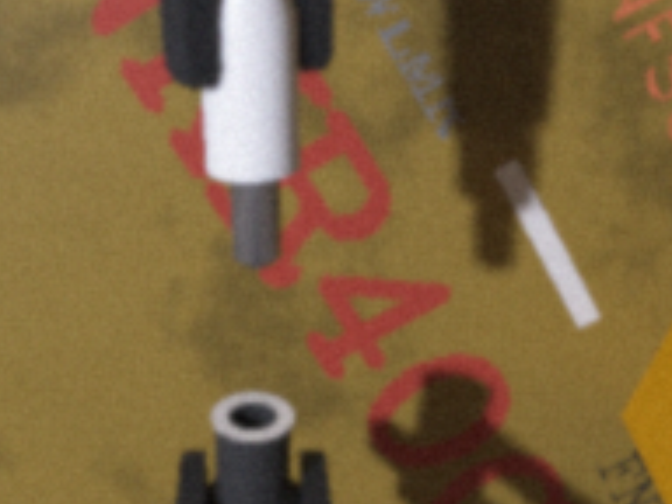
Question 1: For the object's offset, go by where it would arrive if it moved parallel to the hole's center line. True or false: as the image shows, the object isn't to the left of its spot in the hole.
True

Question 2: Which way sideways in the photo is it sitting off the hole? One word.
right

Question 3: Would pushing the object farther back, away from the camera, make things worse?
No

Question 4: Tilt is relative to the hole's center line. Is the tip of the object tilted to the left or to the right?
The tip is tilted to the right.

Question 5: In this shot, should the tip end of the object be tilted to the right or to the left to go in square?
It should be tilted to the left.

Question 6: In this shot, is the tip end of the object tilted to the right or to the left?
It's tilted to the right.

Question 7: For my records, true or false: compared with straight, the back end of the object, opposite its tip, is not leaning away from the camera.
False

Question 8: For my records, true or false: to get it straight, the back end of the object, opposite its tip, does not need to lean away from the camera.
True

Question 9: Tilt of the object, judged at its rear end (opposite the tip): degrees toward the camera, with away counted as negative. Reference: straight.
-7°
